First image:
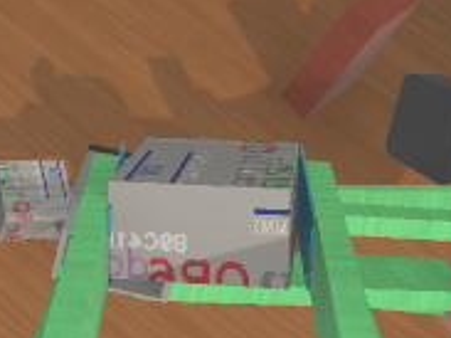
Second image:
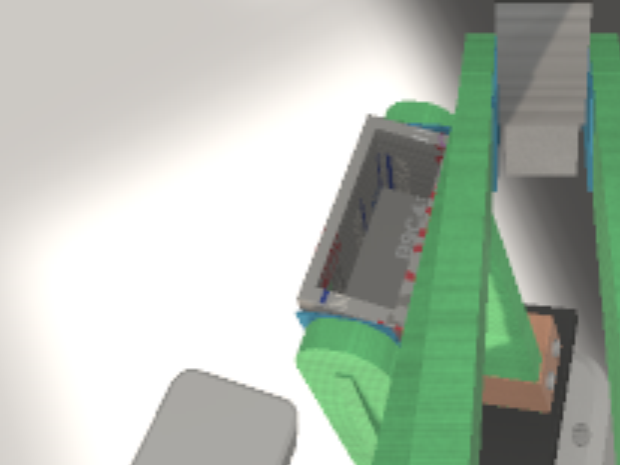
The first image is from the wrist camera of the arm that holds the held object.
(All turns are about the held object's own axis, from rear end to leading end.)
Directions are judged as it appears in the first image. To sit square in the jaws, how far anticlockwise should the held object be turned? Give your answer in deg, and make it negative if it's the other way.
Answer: -2
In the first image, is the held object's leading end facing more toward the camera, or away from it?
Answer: Away
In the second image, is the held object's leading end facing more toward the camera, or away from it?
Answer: Toward
